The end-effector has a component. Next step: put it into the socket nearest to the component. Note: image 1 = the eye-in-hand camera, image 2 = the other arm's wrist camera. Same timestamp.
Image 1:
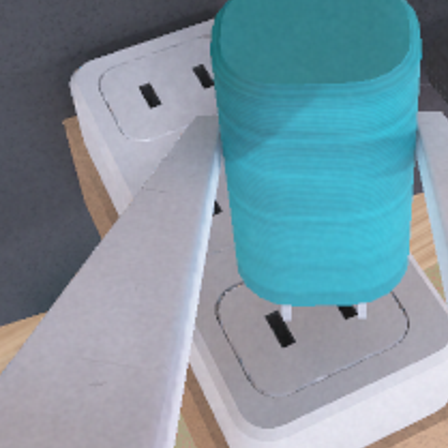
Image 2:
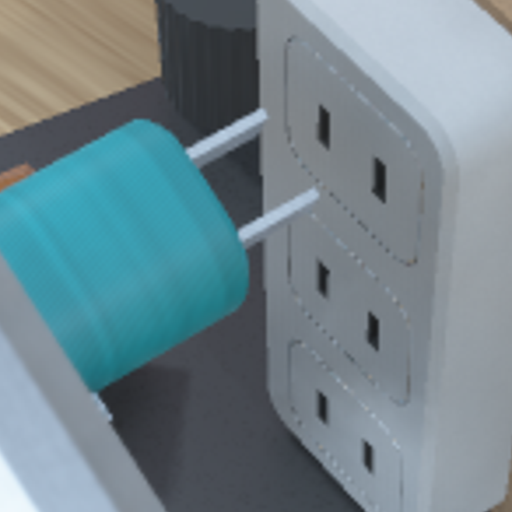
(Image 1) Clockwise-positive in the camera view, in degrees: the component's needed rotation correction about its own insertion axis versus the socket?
-26.1°
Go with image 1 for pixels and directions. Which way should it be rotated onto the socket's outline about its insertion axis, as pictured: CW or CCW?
CCW
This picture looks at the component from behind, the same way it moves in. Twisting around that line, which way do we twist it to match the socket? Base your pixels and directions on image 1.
Counterclockwise.
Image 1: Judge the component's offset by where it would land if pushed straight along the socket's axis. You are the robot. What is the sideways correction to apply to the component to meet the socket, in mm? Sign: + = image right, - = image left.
-2.3 mm
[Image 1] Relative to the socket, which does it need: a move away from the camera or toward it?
away
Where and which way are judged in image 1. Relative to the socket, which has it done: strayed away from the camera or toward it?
toward
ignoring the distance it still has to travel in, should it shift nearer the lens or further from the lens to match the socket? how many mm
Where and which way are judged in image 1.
further from the lens, 5.3 mm
